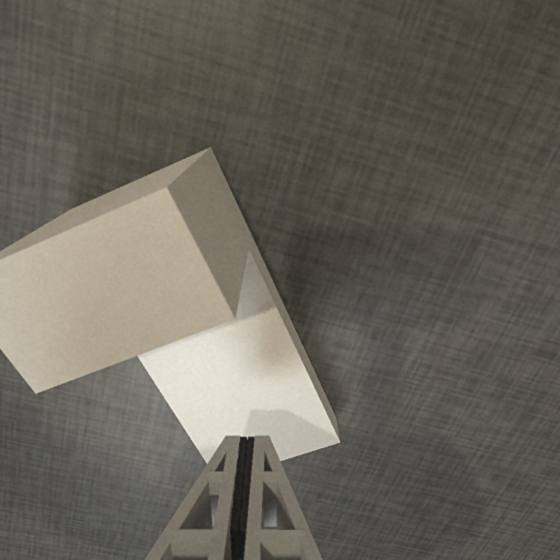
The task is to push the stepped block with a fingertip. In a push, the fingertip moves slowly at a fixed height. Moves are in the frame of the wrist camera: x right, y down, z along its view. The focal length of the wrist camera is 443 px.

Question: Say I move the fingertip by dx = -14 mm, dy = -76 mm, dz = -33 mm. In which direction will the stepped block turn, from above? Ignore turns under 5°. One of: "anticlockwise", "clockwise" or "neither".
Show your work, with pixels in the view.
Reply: The push goes from (248, 451) to (180, 191).
In the view, it goes mostly up.
The center of mass is at (181, 306). Projected to the push's height, it's at (166, 339).
The push's line passes right of the center of mass.
Pushing up, right of the center of mass, turns it counterclockwise.
Answer: anticlockwise

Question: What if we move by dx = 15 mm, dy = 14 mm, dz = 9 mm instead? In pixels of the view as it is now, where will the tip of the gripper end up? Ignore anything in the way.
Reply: (295, 483)
